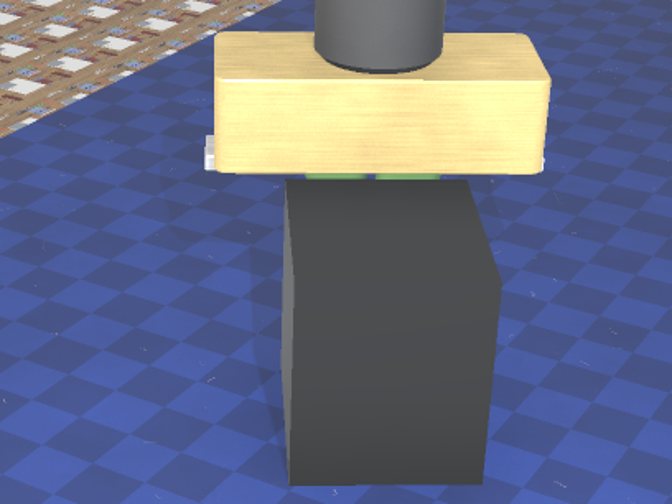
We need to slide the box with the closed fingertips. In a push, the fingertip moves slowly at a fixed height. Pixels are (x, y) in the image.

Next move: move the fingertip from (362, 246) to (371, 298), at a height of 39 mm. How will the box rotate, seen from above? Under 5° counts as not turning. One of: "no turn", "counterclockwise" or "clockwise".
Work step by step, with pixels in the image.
In the image, it goes mostly down.
The center of mass is at (380, 327).
The push's line passes through the center of mass.
Pushing down, through the center of mass, slides it with almost no turn.
Answer: no turn
